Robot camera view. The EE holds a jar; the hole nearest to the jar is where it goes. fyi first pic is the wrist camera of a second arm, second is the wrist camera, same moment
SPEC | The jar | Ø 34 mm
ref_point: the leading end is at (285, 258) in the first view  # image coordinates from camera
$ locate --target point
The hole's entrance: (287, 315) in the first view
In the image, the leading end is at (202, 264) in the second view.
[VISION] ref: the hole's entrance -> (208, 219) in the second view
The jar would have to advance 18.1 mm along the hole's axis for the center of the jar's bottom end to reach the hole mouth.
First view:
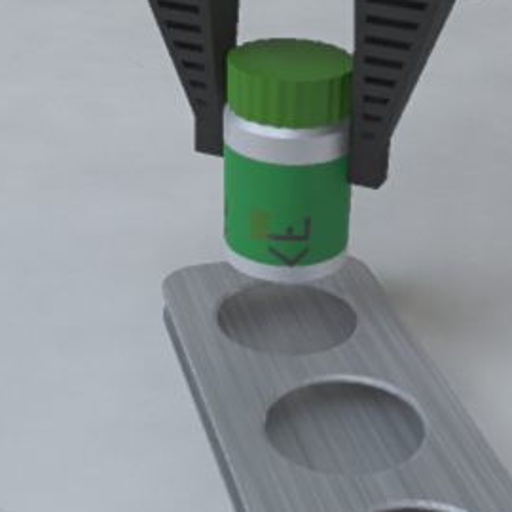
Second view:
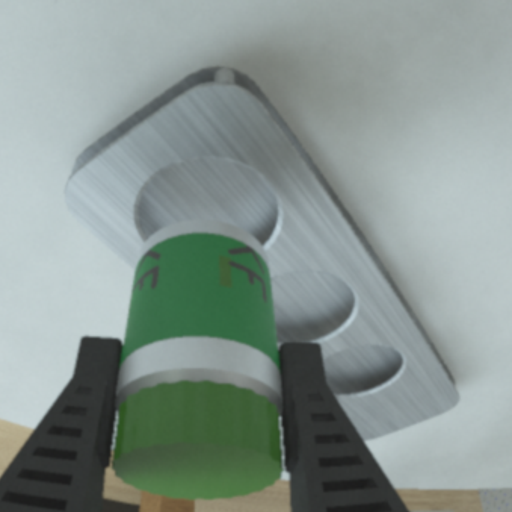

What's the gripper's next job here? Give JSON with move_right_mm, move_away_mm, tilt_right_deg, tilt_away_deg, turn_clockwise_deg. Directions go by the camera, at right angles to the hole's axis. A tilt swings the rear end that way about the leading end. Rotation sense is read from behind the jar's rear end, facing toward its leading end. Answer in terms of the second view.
{"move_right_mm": 1.1, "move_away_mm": 0.0, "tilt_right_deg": 0, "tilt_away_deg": 0, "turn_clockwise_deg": 0}
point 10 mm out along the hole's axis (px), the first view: (288, 284)
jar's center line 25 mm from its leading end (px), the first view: (288, 174)
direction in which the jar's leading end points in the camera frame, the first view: [-0.06, 0.81, 0.58]
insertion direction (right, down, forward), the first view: [-0.05, 0.81, 0.58]
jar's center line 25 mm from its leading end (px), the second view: (200, 344)
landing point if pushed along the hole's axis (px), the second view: (204, 219)
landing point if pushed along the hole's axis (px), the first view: (284, 314)
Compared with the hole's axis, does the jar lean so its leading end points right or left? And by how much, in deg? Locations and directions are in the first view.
0.1° left
